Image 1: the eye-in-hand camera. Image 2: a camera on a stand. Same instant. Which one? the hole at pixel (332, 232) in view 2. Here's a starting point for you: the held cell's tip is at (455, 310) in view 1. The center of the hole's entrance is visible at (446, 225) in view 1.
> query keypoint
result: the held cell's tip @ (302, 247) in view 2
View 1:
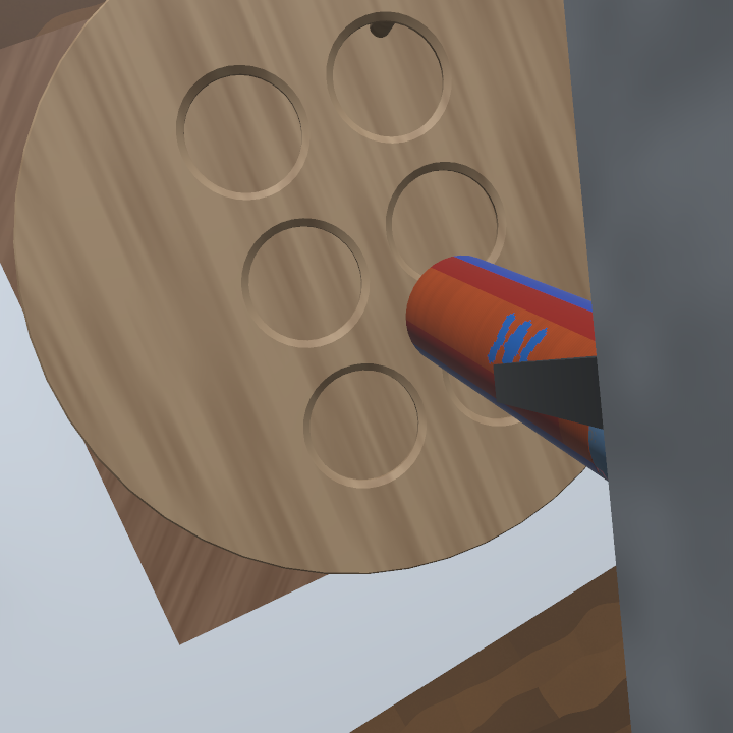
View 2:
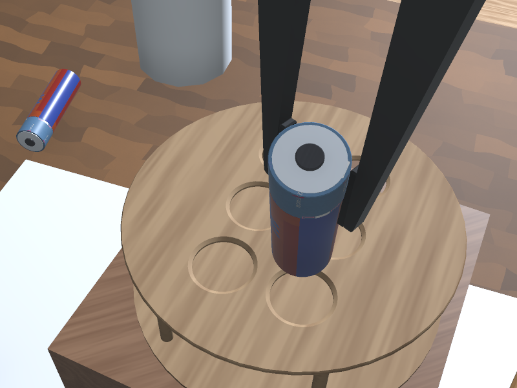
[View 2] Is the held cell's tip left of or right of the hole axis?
left
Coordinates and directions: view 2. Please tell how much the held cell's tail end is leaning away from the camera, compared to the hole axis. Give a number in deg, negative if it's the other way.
-18
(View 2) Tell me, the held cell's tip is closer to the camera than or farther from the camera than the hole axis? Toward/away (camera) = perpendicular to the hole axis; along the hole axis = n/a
closer
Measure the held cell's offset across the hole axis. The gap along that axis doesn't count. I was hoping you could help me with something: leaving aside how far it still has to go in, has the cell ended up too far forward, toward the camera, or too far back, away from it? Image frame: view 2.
forward
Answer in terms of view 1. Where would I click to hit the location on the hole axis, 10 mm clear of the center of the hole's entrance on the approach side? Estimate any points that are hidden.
(462, 219)
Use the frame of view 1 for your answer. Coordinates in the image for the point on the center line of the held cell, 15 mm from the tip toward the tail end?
(496, 331)
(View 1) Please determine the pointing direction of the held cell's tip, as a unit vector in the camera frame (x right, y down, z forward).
[-0.37, -0.30, 0.88]
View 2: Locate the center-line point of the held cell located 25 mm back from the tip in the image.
(304, 222)
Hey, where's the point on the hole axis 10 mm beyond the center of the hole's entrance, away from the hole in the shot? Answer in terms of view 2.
(335, 214)
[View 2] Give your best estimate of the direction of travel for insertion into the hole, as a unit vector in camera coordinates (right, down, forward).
[-0.02, 0.65, 0.76]
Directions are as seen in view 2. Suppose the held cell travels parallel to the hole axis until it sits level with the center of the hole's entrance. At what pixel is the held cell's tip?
(300, 257)
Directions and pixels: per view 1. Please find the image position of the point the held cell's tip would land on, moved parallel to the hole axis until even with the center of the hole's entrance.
(447, 310)
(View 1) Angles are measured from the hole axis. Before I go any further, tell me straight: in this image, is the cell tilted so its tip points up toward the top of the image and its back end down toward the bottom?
Yes
